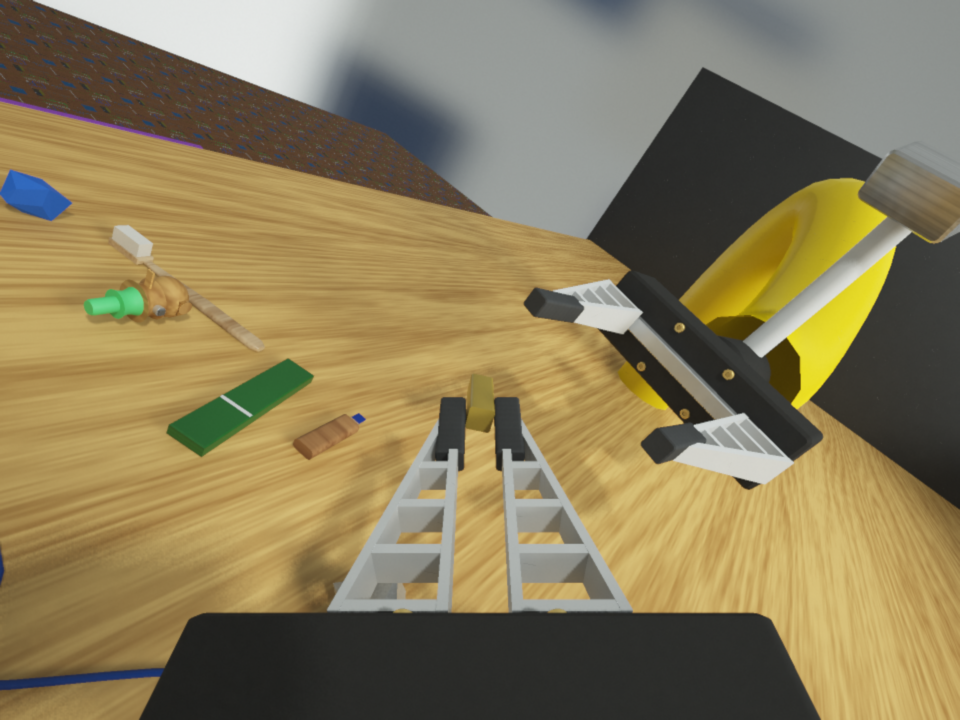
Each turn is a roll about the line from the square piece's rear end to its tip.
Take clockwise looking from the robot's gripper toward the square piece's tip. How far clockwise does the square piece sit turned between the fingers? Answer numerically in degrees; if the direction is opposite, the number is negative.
13
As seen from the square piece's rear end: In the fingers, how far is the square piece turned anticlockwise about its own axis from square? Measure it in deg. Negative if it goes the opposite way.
-13
